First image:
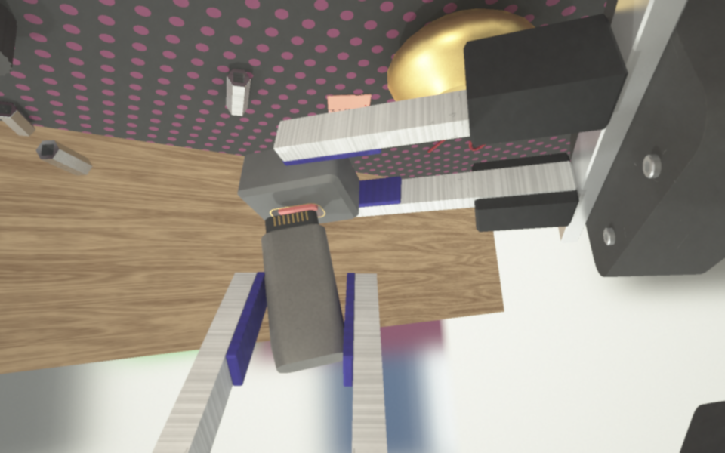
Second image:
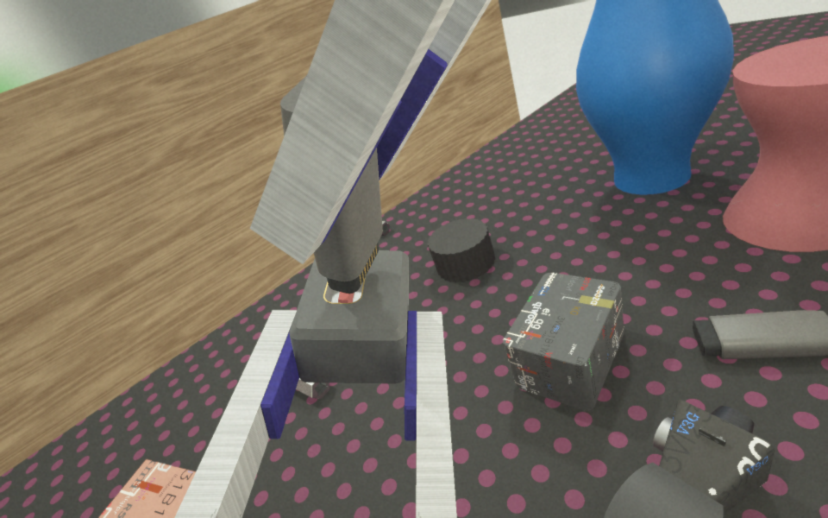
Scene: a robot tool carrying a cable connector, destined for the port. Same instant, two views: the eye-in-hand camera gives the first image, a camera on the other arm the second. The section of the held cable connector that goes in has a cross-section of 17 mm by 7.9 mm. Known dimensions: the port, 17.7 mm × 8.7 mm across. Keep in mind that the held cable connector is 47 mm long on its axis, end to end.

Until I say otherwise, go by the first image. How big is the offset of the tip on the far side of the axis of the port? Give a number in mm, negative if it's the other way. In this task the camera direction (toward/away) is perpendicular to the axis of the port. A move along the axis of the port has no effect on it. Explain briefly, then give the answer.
The first image: tip at [291, 219], port at [297, 213]
The second image: tip at [354, 266], port at [346, 279]
Let g be the gap along the axis, d the offset away from the first image's camera, and s the offset to the right in the first image
s ≈ -1.7 mm
In the first image it looks 2.3 mm out along the axis: 0.86 g + 0.5 d = 2.3
In the second image it looks 2.3 mm across the axis (right is positive): -0.77 d - 0.64 s = 2.3
Solving: g = 3.6 mm, d = -1.6 mm
So: -1.6
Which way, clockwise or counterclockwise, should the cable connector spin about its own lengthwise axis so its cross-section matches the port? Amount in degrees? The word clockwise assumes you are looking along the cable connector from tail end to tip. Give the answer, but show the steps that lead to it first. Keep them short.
Across its tip, its midline runs from [265, 224] to [317, 215]
Matched to the port, that would run from [268, 228] to [315, 210]
So it's rolled about 17° clockwise
So: 17 degrees counterclockwise
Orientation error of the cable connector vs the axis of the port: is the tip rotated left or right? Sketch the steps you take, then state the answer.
Tip at [291, 219]
30 mm back along its center line: [304, 304]
If it were straight, that would be at [282, 309]
The difference has a component of 21.3 px right
At about 3.51 px/mm, that's 21.3 / 3.51 = 6.1 mm
Its tail end leans asin(6.1 / 30) = 12° that way, so its tip points left
So: Left
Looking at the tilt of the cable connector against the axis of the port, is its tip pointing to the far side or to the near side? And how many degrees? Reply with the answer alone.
6 degrees to the far side
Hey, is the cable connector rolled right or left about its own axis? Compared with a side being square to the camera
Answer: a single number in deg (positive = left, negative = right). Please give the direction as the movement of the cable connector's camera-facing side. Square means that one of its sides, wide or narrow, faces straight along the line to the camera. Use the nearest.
4
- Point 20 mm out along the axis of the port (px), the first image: [292, 268]
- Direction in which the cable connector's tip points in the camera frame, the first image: [-0.22, -0.82, 0.53]
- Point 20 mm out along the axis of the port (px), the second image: [338, 209]
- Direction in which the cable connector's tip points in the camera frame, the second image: [0.00, 0.67, 0.75]
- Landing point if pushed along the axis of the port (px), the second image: [355, 277]
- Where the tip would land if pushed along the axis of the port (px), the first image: [292, 210]
